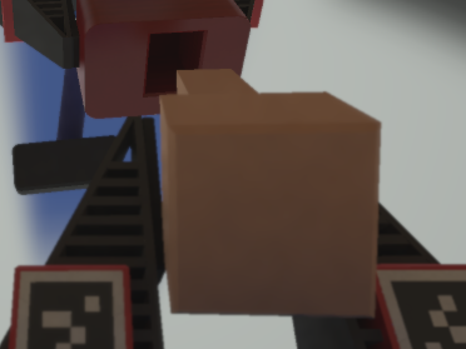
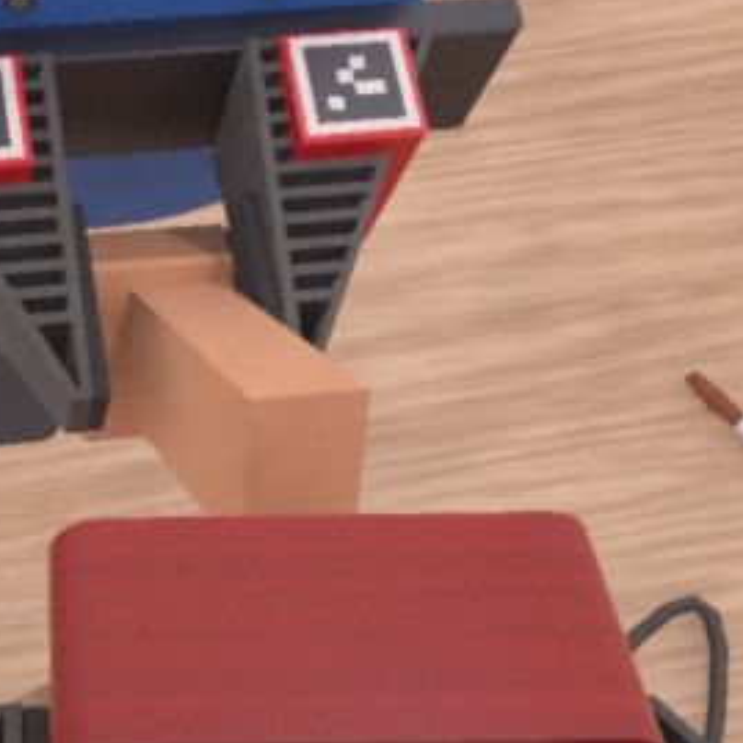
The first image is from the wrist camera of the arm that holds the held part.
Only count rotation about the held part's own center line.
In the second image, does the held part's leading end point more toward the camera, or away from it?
Toward

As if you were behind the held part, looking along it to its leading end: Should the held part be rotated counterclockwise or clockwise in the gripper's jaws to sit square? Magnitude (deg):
2 degrees clockwise
